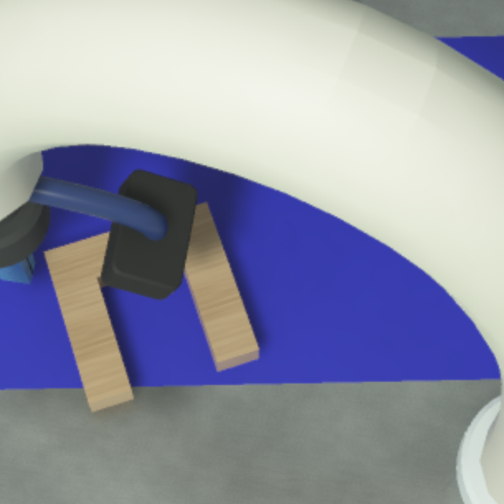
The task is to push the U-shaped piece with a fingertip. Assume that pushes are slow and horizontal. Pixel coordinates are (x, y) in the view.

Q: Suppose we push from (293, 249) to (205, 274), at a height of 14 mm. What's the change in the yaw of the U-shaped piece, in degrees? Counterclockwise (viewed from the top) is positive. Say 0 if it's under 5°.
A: 0
